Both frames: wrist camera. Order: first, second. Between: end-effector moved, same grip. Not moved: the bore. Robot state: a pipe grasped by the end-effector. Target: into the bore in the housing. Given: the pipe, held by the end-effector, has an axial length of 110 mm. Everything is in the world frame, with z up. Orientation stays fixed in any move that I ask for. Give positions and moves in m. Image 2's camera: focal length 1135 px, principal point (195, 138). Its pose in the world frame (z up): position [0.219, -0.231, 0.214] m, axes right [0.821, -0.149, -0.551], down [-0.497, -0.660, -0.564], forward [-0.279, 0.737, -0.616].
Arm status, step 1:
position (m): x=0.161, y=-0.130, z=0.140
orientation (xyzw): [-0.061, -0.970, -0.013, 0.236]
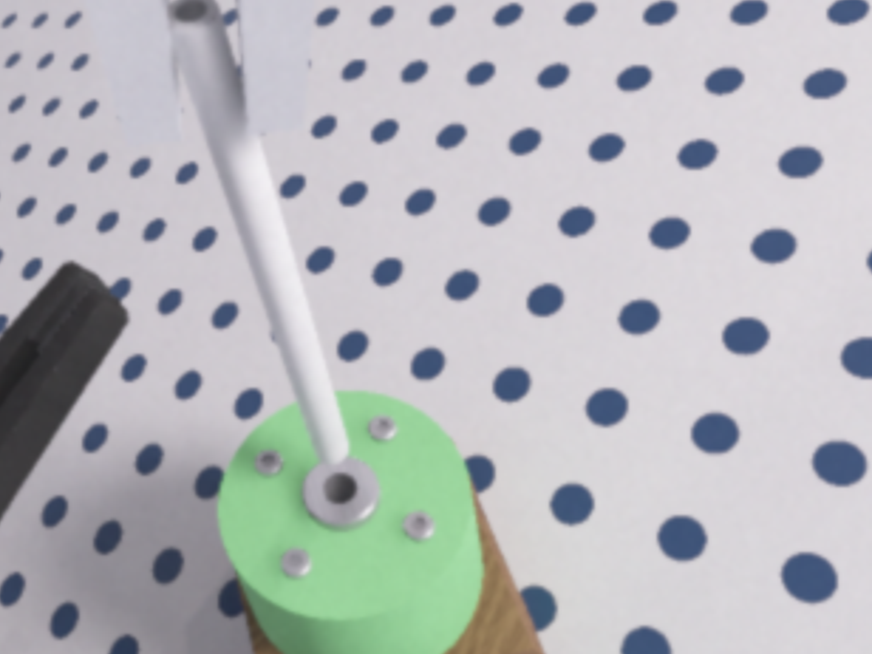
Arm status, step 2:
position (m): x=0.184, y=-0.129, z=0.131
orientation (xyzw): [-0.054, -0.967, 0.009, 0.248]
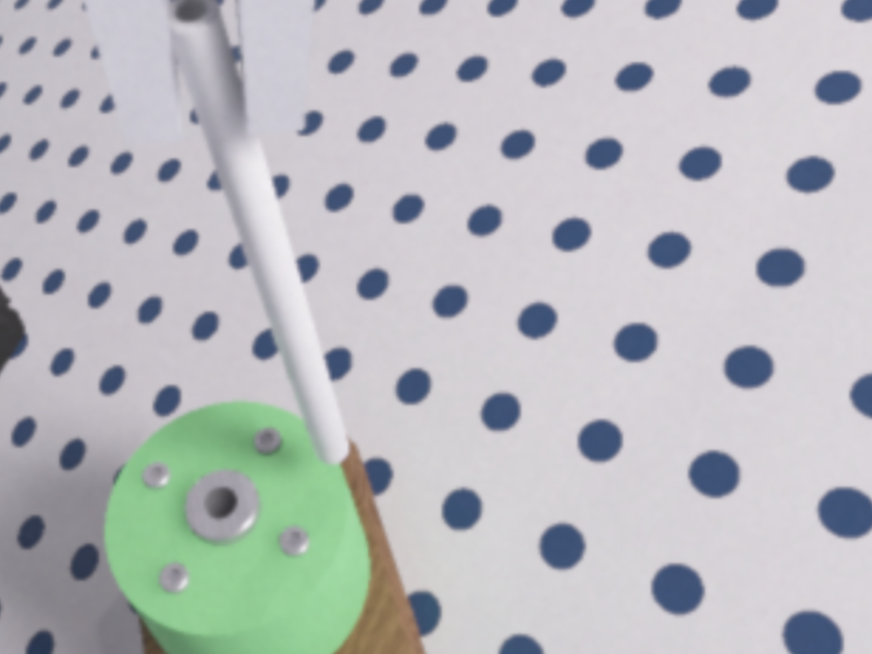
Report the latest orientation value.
[-0.054, -0.967, 0.009, 0.248]

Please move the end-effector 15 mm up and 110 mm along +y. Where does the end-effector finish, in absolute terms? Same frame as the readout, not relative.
x=0.184, y=-0.019, z=0.146

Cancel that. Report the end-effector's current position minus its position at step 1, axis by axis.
x=0.023, y=0.001, z=-0.009
